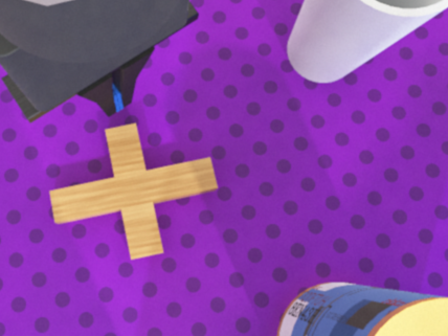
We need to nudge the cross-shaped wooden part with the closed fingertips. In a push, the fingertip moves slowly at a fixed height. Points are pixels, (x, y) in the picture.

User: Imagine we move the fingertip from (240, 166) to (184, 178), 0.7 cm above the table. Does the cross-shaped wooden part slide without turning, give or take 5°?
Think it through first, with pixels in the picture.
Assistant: In the picture, it goes mostly left.
The center of mass is at (133, 190).
The push's line passes through the center of mass.
Pushing left, through the center of mass, slides it with almost no turn.
Answer: Yes.
